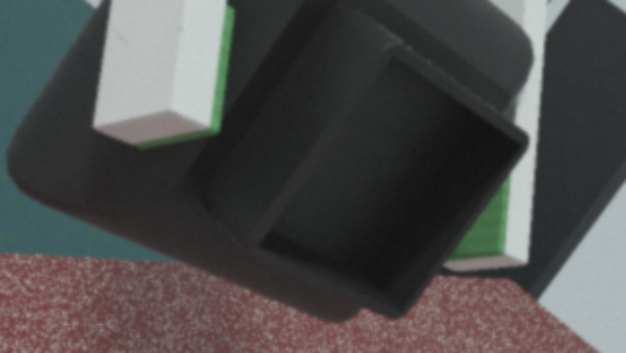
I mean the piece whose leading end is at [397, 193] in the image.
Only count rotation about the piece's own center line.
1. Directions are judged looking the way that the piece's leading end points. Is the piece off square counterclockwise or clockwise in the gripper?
Counterclockwise
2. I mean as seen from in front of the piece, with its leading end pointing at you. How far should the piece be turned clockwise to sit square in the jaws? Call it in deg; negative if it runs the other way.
-4
